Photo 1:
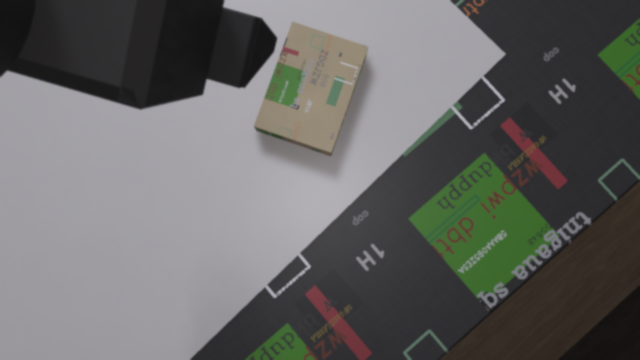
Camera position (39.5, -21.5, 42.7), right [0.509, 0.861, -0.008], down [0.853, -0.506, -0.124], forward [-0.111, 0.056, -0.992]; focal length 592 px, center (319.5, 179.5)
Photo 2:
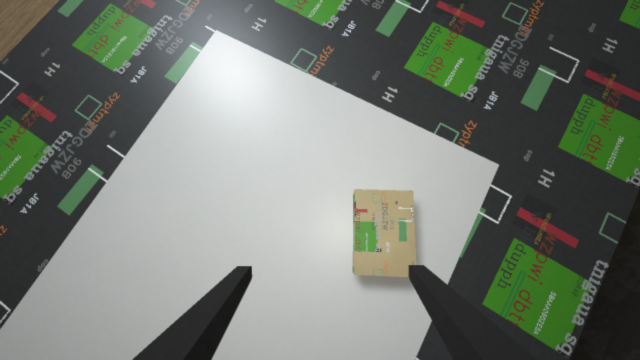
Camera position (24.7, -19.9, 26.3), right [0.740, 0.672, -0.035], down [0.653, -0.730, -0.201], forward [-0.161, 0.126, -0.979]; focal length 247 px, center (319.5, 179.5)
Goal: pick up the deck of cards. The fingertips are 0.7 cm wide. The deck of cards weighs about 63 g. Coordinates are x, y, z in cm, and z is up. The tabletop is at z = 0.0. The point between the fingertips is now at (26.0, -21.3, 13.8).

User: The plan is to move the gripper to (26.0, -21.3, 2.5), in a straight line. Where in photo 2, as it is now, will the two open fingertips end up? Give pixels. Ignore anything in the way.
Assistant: (289, 251) and (369, 251)

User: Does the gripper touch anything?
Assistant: No

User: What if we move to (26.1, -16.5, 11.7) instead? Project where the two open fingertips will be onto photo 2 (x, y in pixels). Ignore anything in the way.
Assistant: (321, 203) and (449, 202)
